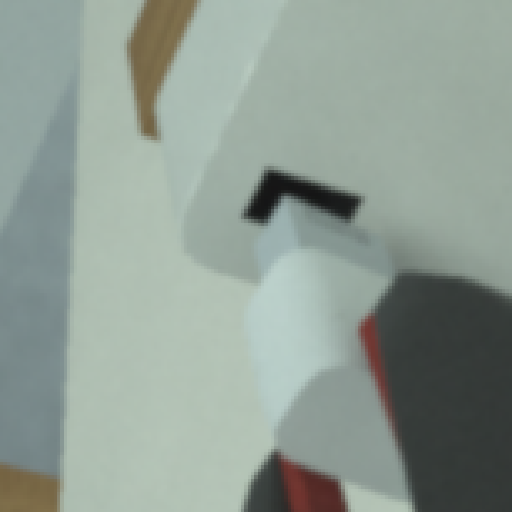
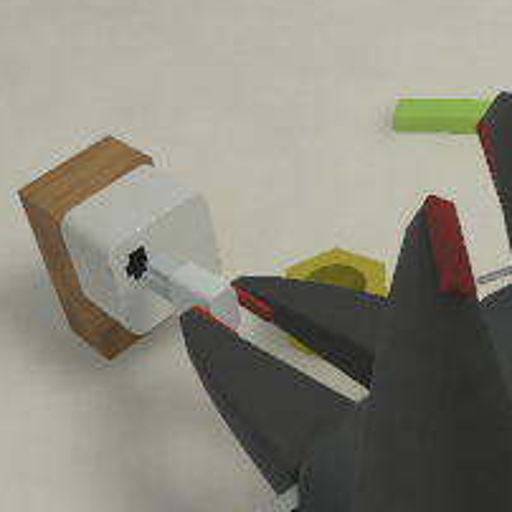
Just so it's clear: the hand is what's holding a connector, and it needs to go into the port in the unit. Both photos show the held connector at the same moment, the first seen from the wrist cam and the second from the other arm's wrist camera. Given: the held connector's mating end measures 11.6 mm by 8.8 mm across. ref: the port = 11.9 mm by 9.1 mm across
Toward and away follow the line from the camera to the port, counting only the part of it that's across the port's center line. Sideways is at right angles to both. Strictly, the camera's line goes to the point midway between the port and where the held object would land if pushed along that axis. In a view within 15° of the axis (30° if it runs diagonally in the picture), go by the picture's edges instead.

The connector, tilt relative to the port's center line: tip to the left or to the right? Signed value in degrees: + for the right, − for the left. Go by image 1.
1
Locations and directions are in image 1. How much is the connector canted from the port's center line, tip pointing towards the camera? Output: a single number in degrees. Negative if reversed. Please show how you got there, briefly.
Tip at (316,239)
30 mm back along its center line: (366,404)
If it were straight, that would be at (372,411)
The difference has a component of 8.6 px nearer to the camera
At about 8.55 px/mm, that's 8.6 / 8.55 = 1.0 mm
Its rear end leans asin(1.0 / 30) = 2° that way, so its tip points further from the camera
Final answer: -2
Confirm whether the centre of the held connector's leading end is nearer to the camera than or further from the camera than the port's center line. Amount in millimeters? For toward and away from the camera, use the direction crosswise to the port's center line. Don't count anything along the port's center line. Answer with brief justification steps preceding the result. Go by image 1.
Image 1: tip at (316,239), port at (302,207)
Image 2: tip at (155,271), port at (139,263)
Let g be the gap along the axis, d the offset away from image 1's camera, and s the offset to the right in image 1
s ≈ 0.4 mm
In image 1 it looks 3.7 mm out along the axis: 0.53 g + 0.85 d = 3.7
In image 2 it looks 6.0 mm out along the axis: 0.72 g + 0.14 d + 0.68 s = 6.0
Solving: g = 8.1 mm, d = -0.7 mm
Final answer: Nearer, 0.7 mm
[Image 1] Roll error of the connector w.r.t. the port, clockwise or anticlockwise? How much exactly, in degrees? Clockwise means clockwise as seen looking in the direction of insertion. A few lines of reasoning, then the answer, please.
Across its tip, its midline runs from (269,219) to (363,259)
Matched to the port, that would run from (266,223) to (366,255)
So it's rolled about 5° clockwise
Final answer: Clockwise, 5 degrees
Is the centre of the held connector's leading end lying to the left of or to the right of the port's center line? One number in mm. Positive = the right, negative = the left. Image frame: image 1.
0.4
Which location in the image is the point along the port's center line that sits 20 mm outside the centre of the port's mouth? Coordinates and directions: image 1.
(334,307)
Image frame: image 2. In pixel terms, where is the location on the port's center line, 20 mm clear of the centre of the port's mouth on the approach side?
(176,288)
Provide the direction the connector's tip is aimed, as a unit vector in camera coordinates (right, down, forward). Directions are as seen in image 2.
[-0.70, -0.30, 0.65]
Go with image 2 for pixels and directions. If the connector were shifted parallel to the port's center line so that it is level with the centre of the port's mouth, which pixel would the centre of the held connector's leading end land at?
(141,262)
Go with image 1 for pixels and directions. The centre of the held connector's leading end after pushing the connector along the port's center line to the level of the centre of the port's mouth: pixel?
(304,202)
